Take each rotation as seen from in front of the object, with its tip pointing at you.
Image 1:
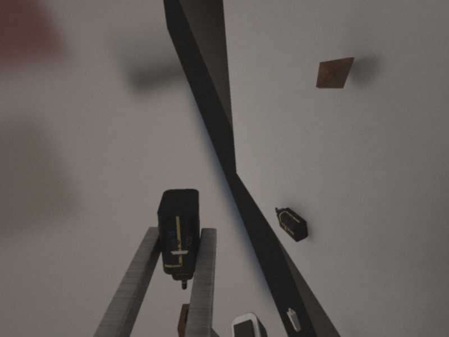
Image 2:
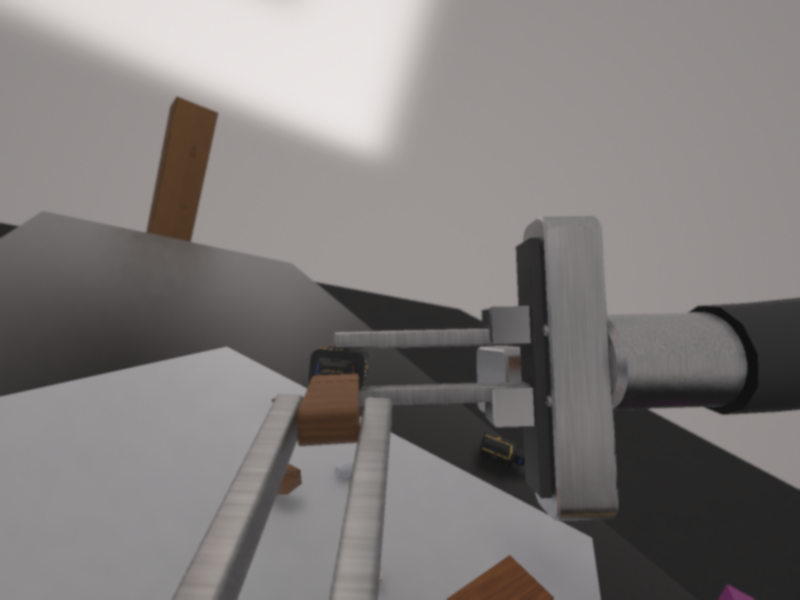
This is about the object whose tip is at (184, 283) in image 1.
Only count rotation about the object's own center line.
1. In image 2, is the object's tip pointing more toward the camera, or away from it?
toward
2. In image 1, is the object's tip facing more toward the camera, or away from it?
away
